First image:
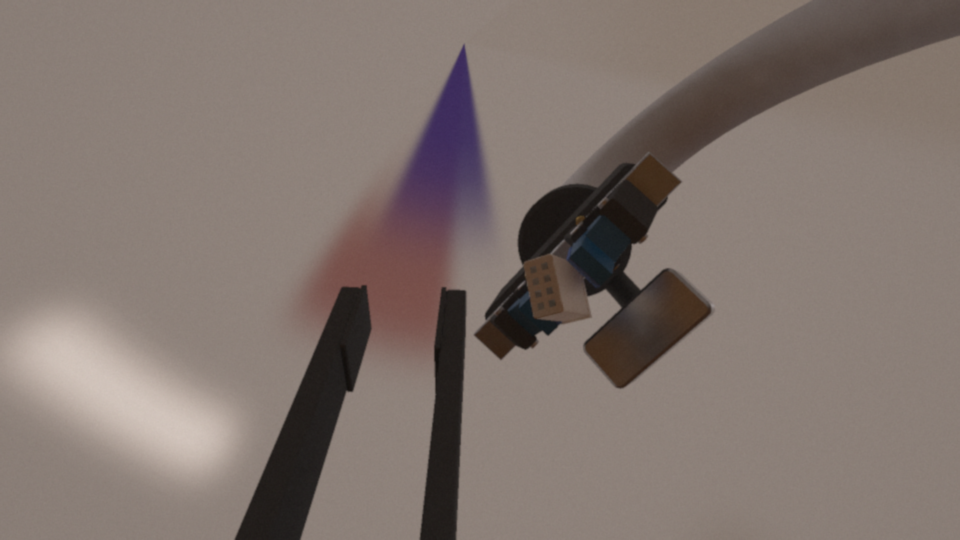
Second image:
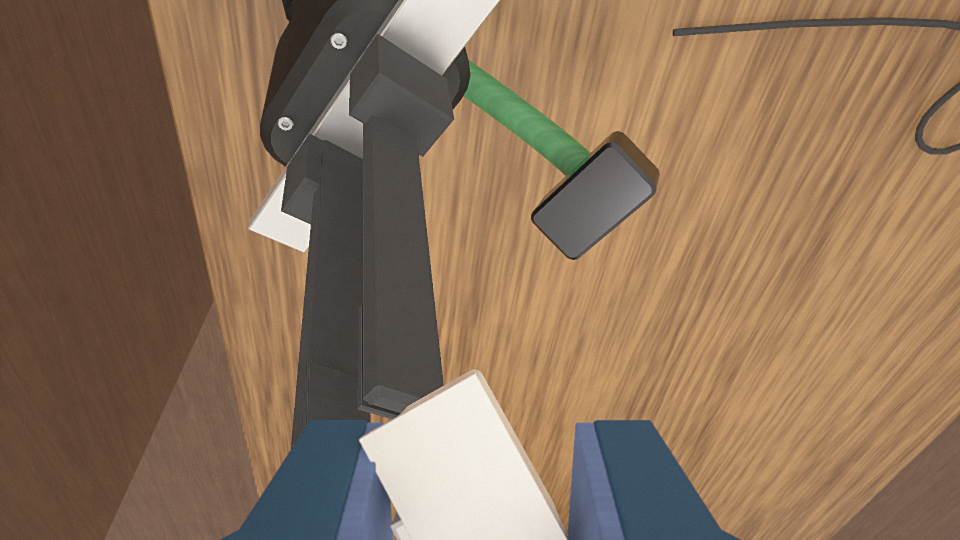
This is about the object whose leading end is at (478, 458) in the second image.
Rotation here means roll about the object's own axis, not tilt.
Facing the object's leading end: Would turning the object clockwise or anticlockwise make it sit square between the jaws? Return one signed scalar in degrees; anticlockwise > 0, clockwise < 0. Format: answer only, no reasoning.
+29

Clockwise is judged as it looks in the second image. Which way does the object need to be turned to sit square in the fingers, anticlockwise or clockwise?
clockwise
